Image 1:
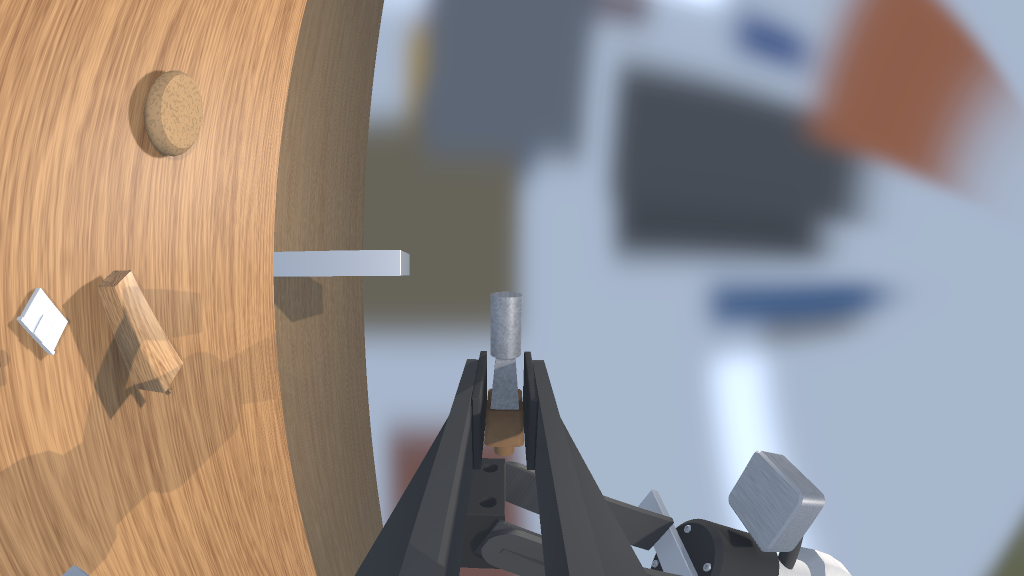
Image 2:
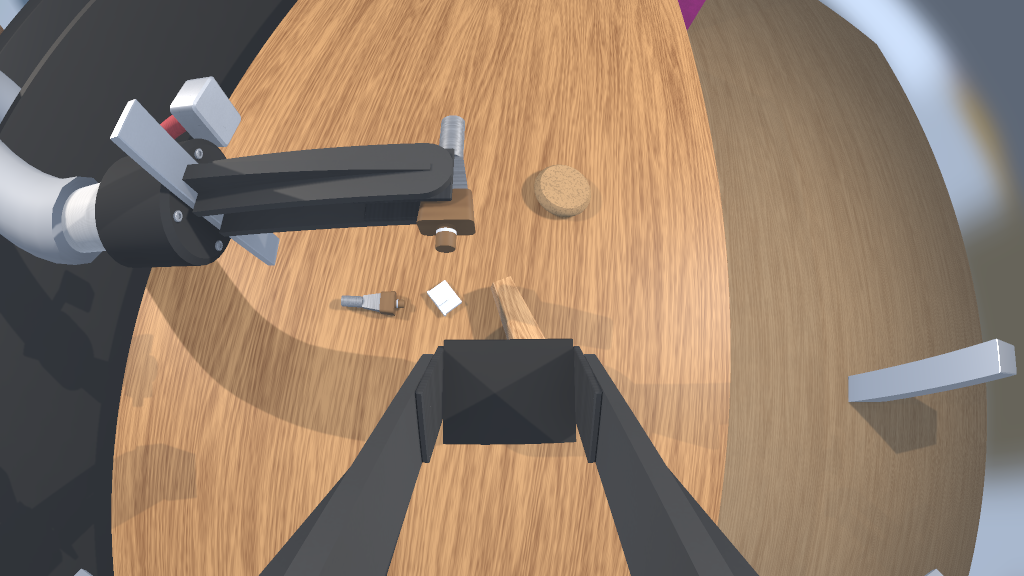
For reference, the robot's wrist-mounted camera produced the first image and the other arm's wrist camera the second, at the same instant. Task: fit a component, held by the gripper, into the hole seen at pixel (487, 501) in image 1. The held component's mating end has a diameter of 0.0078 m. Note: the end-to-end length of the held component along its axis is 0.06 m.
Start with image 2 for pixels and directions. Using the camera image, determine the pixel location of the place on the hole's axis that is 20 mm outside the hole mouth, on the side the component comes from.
x=471, y=289
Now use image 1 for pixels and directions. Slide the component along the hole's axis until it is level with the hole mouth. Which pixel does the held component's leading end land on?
x=503, y=516
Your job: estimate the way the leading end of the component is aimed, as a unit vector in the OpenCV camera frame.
[-0.02, 0.99, 0.15]
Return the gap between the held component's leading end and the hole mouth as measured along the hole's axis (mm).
33.7
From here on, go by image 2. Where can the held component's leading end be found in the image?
x=445, y=249
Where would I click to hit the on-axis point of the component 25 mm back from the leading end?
x=448, y=190
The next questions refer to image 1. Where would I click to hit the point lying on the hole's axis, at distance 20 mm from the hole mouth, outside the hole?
x=487, y=465
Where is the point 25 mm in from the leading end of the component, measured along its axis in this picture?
x=505, y=392
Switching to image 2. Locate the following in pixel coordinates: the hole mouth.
x=470, y=342
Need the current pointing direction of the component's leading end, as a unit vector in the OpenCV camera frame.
[0.01, 0.95, -0.31]
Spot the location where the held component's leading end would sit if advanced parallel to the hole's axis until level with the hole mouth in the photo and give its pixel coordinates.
x=442, y=339
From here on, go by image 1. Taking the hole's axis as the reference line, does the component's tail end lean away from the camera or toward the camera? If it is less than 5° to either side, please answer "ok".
ok
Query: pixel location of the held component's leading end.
x=504, y=451
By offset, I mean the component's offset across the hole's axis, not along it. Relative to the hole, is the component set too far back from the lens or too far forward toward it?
Too far forward toward the lens, 9.6 mm.
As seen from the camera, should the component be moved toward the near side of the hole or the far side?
far
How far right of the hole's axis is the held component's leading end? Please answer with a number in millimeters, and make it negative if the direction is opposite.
+6.5
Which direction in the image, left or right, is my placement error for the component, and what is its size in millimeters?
Right, 6.5 mm
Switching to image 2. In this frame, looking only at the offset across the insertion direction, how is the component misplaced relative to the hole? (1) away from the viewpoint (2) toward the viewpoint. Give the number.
2
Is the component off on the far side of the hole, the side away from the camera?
No
